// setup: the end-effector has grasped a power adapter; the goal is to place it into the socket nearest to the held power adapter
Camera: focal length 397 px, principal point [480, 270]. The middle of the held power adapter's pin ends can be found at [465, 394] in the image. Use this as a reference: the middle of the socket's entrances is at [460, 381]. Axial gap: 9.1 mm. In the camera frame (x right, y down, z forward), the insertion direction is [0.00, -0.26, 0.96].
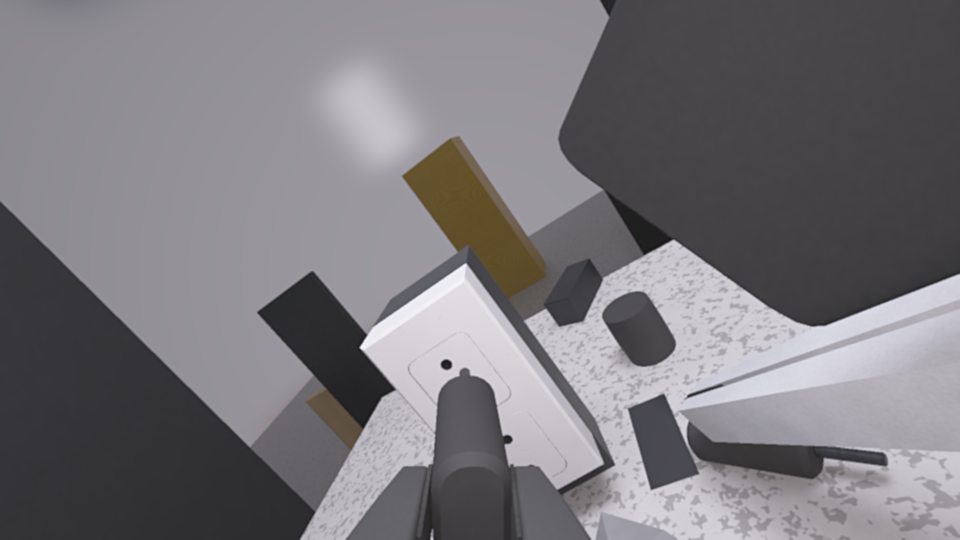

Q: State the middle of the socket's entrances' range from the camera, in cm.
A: 17.1 cm
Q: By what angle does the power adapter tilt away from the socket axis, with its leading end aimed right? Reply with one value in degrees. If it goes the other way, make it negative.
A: -4
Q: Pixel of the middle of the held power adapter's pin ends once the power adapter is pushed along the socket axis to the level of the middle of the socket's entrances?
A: [465, 382]
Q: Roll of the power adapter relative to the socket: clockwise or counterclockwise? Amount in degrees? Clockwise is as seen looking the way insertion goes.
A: 35° clockwise
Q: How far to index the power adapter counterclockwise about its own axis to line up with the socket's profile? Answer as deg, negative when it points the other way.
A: 35
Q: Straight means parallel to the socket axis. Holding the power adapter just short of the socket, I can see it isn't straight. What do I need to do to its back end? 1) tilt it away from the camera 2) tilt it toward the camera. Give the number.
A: 1
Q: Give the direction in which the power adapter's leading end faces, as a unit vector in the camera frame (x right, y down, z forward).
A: [-0.07, -0.21, 0.97]
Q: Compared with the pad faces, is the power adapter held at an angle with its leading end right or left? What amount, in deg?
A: 4° left
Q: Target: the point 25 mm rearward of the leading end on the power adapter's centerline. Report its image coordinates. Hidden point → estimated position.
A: [467, 433]
